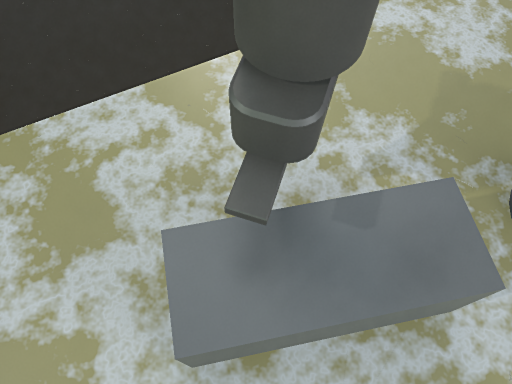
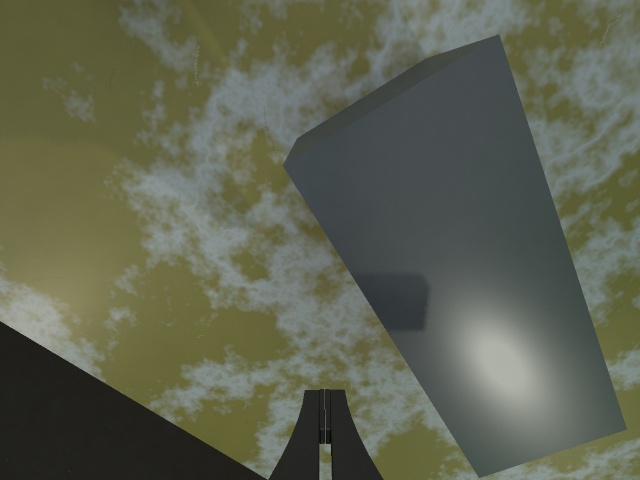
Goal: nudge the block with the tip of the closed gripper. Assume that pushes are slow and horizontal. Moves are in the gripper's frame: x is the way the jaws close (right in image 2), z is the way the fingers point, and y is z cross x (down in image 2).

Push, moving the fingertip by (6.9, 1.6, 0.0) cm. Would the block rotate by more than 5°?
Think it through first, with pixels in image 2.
The push goes from (324, 395) to (488, 422).
In image 2, it goes mostly right.
The center of mass is at (453, 276). Projected to the push's height, it's at (480, 313).
The push's line passes below the center of mass.
Pushing right, below the center of mass, turns it counterclockwise.
Answer: Yes.

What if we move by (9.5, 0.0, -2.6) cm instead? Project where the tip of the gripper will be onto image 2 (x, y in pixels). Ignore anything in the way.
(611, 458)

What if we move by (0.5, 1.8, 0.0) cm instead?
(336, 426)

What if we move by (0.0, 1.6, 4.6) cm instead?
(324, 349)

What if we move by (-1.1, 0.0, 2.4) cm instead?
(300, 354)

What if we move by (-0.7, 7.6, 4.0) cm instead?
(314, 433)

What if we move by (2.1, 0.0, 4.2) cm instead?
(364, 328)
